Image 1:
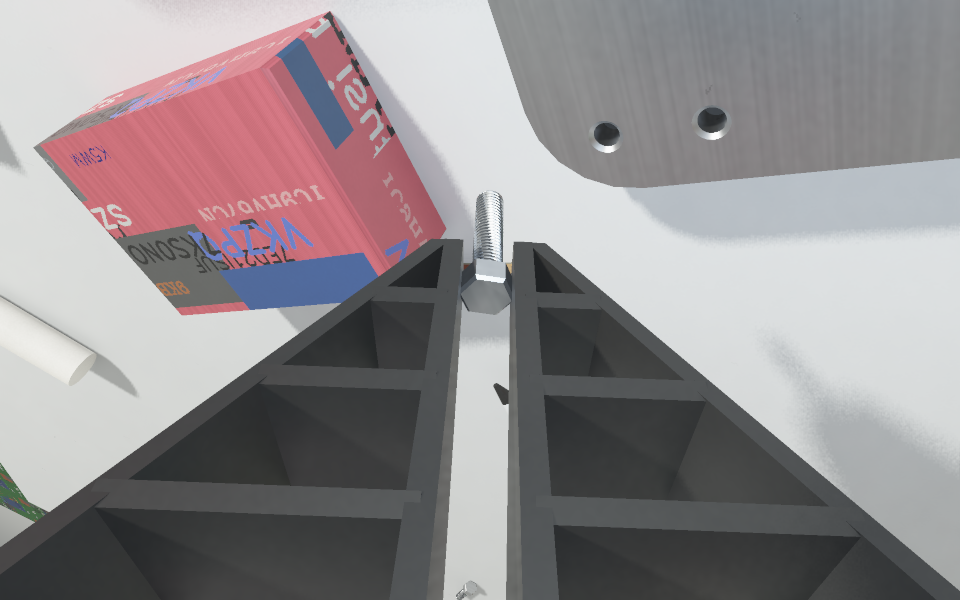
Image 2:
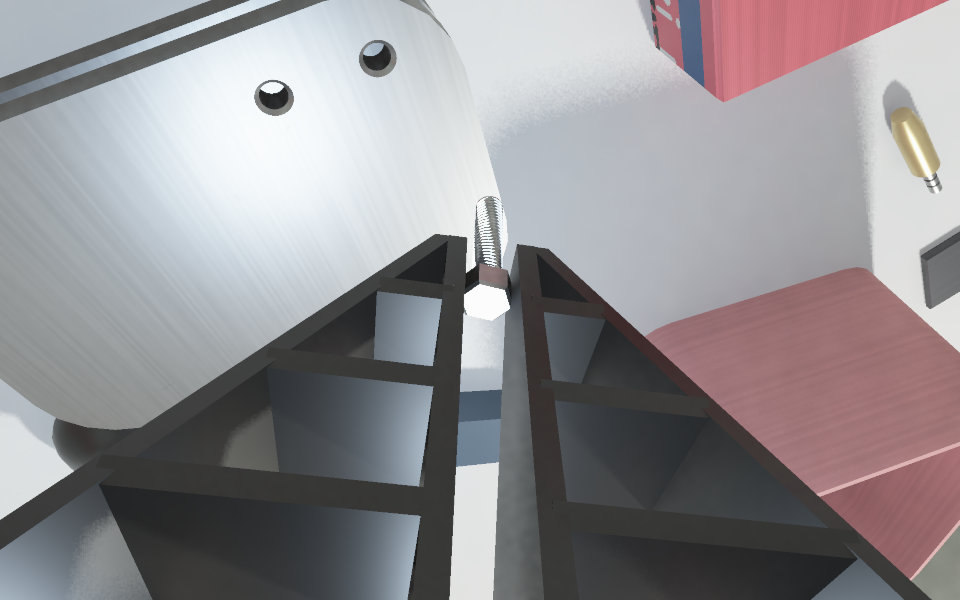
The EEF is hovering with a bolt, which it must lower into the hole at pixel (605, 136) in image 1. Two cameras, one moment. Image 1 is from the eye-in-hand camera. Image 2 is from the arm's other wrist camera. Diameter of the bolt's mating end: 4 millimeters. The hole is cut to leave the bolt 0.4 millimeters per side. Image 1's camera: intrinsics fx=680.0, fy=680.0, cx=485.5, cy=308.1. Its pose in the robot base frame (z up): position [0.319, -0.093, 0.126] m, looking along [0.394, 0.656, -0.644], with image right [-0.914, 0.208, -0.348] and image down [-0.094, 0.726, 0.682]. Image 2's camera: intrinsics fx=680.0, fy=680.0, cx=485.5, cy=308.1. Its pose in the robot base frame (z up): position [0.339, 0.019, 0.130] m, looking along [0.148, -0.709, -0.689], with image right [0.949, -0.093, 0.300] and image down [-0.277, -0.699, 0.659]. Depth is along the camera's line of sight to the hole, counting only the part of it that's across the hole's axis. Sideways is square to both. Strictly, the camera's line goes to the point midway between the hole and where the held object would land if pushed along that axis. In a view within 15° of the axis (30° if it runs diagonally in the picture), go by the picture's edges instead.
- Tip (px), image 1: (489, 201)
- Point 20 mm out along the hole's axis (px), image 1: (576, 201)
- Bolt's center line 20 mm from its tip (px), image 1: (486, 296)
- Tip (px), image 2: (489, 206)
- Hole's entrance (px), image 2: (377, 58)
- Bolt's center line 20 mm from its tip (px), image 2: (485, 302)
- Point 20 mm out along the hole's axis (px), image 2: (404, 114)
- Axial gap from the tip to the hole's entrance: 34.0 mm
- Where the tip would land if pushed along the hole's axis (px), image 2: (431, 100)
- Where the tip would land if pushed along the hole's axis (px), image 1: (556, 88)

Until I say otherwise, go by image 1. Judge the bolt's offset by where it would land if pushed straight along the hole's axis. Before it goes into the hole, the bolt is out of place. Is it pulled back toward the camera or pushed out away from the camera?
Pulled back

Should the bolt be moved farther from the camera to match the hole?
Yes

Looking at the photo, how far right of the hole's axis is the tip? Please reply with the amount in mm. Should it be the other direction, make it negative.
-11.7

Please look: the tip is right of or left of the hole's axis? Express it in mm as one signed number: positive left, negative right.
11.7

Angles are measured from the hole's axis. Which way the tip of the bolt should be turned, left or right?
It should be turned to the right.

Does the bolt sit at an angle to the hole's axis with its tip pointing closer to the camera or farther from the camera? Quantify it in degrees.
Farther, 9 degrees

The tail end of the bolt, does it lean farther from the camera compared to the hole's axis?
No
